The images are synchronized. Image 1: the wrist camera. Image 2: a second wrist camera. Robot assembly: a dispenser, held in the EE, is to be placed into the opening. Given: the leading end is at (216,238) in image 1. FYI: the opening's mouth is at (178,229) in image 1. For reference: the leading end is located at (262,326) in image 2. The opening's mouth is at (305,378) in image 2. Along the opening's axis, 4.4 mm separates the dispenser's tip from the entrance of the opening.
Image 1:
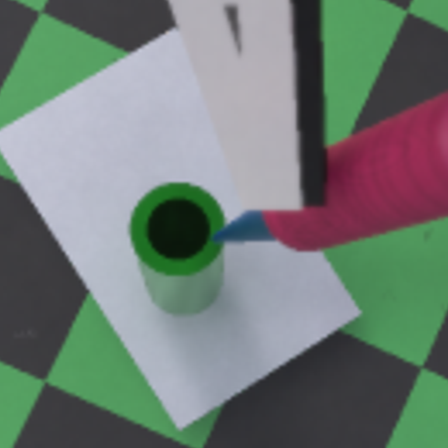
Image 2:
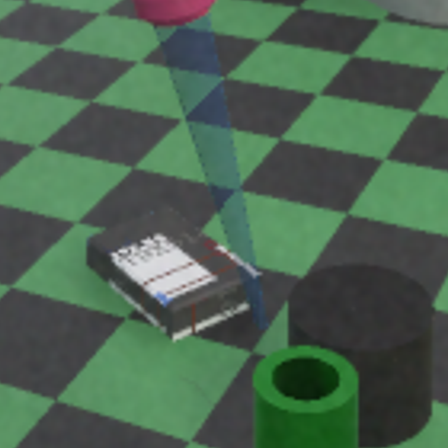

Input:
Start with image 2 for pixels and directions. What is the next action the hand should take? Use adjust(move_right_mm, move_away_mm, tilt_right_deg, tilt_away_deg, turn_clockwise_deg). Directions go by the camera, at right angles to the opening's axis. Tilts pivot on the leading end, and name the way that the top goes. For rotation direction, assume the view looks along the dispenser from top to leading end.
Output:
adjust(3.9, -1.4, 13, -2, 0)
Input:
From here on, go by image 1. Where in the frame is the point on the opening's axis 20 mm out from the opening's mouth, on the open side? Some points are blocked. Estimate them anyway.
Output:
(174,197)
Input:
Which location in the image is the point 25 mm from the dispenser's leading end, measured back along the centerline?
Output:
(283,215)
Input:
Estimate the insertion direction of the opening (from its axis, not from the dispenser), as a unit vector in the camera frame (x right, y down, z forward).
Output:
[-0.16, 0.14, 0.98]
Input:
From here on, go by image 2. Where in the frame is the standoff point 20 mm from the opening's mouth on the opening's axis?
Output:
(304,183)
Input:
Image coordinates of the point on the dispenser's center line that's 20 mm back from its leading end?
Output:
(211,131)
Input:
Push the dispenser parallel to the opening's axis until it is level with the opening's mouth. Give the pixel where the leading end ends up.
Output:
(263,368)
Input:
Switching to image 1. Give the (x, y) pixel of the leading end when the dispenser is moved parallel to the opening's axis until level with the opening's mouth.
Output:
(216,244)
